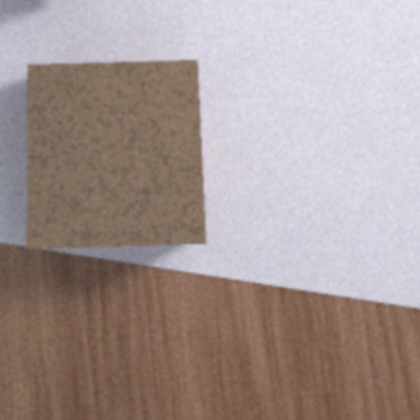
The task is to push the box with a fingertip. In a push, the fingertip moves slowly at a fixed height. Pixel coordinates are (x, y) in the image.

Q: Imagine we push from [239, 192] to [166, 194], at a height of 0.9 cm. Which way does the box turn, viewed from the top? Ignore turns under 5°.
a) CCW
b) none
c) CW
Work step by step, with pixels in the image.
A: In the image, it goes mostly left.
The center of mass is at [115, 152].
The push's line passes below the center of mass.
Pushing left, below the center of mass, turns it clockwise.
Answer: c
